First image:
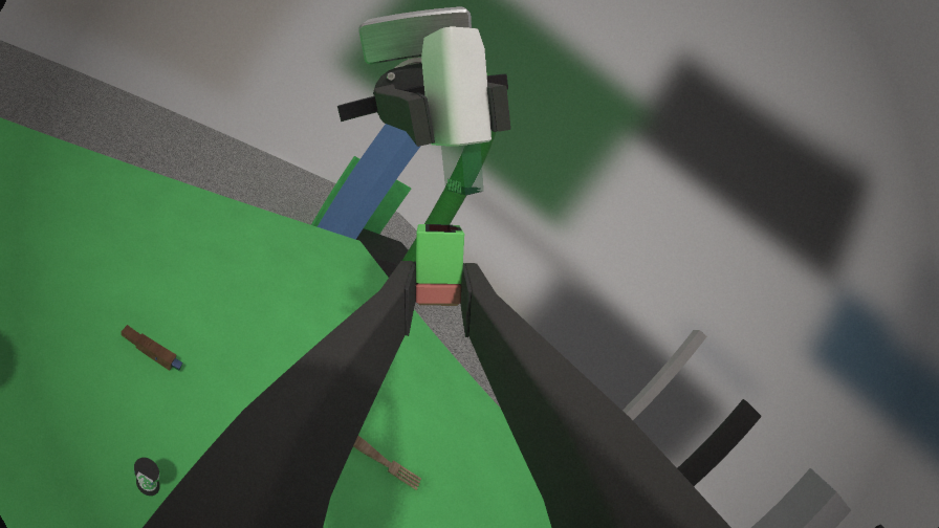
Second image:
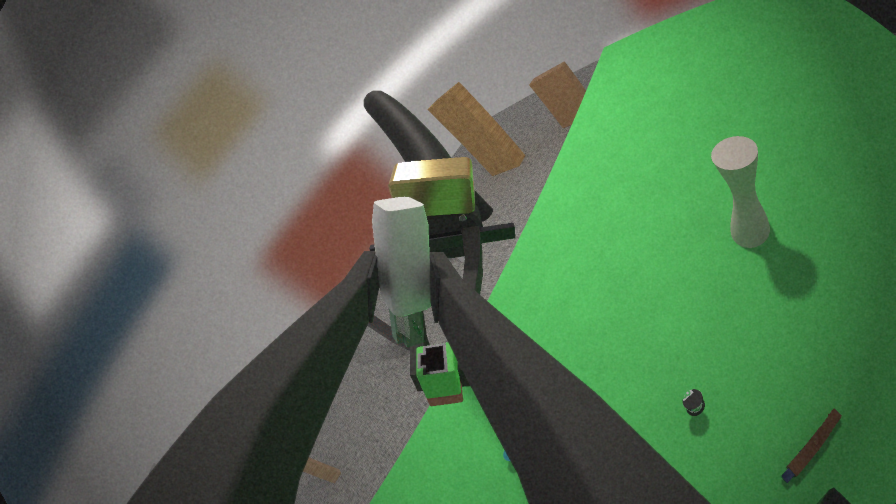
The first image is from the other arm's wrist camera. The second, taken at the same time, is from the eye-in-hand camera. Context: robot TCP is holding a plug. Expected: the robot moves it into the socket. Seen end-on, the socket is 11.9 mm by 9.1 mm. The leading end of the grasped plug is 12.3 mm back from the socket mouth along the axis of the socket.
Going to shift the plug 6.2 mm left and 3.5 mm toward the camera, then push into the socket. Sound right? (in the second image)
No. That move goes the wrong way. Tilt the plug's back end 11 degrees left and 7 degrees toward the camera, pivoting on its tip. Twist it 26 degrees clockwise, as seen from its back end. Move the plug 6.2 mm right and 3.5 mm toward the camera. Then guide it straight in.
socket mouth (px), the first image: (439,228)
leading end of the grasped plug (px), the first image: (464,190)
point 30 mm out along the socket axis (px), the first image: (444,133)
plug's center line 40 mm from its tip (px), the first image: (452,61)
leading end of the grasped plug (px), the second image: (409,336)
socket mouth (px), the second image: (434,358)
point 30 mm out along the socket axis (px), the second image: (416,300)
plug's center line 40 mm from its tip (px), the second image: (399,230)
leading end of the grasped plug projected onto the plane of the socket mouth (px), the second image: (417,357)
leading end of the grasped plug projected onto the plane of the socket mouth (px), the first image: (461,229)
